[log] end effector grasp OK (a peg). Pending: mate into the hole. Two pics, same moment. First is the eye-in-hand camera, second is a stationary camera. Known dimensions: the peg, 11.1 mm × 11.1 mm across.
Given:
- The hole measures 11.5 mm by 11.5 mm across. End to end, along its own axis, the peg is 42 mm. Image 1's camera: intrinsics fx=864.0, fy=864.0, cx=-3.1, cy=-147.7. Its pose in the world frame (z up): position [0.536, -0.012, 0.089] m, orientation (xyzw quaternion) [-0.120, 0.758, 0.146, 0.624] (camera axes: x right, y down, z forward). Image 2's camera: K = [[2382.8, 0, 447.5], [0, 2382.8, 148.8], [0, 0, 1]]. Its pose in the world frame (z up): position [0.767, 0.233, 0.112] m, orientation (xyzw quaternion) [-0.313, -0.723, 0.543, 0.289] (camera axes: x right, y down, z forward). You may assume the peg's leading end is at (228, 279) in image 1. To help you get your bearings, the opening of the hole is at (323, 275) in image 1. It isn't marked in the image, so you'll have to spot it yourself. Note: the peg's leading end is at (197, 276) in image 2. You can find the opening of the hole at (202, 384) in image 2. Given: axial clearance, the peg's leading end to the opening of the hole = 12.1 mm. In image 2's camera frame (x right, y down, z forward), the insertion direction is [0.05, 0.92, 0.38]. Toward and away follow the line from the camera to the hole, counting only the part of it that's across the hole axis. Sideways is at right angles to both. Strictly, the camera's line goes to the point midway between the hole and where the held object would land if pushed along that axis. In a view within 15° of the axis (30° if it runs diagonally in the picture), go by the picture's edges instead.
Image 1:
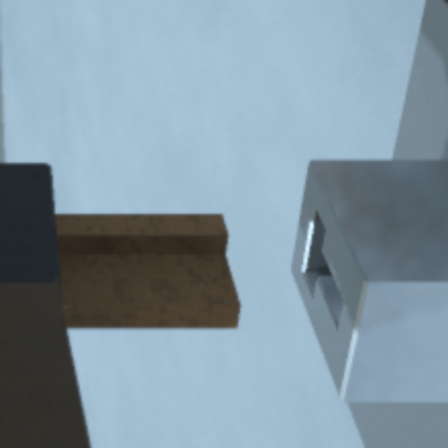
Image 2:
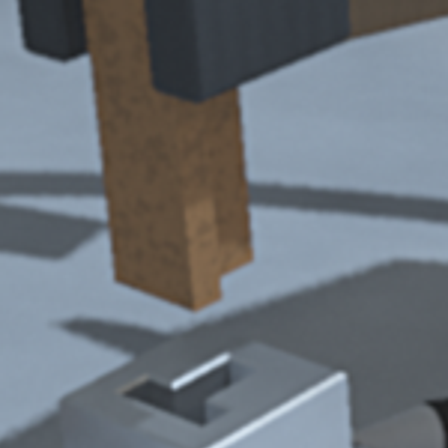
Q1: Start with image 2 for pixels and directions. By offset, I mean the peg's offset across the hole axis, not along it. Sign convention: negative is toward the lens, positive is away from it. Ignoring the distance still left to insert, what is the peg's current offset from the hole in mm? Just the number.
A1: -1

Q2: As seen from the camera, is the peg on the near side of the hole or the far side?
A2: near
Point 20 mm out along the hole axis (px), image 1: (168, 275)
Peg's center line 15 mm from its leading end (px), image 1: (112, 279)
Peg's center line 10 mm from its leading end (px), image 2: (188, 179)
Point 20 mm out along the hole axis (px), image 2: (184, 196)
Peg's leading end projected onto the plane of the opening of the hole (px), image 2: (208, 388)
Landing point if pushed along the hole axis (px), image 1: (321, 279)
